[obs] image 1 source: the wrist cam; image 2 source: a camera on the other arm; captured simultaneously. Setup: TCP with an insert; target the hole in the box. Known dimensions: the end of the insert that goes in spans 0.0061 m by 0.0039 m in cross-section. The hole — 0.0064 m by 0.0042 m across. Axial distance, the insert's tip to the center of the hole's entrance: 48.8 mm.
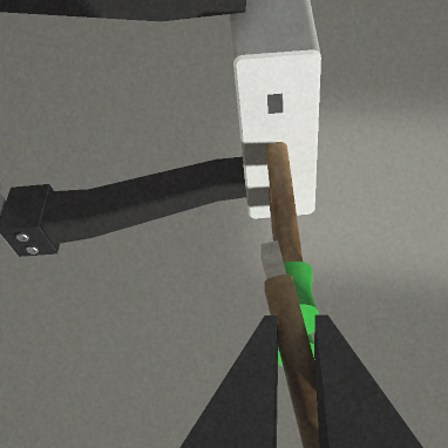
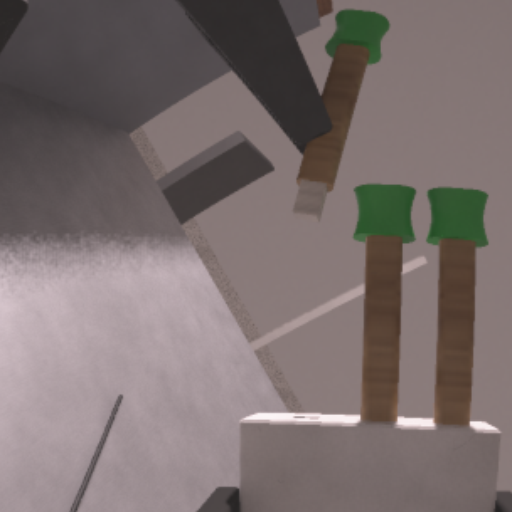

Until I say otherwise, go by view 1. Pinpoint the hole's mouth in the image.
(275, 103)
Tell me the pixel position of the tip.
(268, 248)
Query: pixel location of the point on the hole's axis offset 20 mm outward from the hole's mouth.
(282, 157)
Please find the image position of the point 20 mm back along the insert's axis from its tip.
(289, 329)
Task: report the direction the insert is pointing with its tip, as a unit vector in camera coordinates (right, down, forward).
[-0.23, -0.91, 0.35]
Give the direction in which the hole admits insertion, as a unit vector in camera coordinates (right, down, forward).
[-0.09, -0.85, 0.52]
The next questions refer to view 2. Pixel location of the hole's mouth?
(306, 417)
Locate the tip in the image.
(306, 217)
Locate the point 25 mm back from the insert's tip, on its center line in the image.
(329, 132)
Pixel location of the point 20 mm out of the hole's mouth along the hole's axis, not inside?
(308, 336)
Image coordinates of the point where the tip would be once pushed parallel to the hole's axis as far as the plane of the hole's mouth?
(300, 419)
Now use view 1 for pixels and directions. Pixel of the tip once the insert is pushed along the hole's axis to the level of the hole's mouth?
(254, 103)
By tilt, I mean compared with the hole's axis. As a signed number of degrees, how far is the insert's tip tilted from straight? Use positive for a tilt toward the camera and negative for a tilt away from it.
+11°
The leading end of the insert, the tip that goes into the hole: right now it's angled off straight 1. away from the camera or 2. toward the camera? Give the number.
2
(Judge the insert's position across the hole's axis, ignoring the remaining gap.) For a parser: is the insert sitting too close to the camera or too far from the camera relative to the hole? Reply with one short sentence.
It is too close to the camera.
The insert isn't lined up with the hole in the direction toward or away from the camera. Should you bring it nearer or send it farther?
Farther
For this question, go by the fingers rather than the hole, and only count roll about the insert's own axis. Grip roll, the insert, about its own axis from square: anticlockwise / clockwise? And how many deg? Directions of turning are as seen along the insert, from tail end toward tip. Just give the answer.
2° clockwise
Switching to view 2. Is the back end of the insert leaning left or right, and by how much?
Right, 11°
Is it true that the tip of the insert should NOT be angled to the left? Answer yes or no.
yes
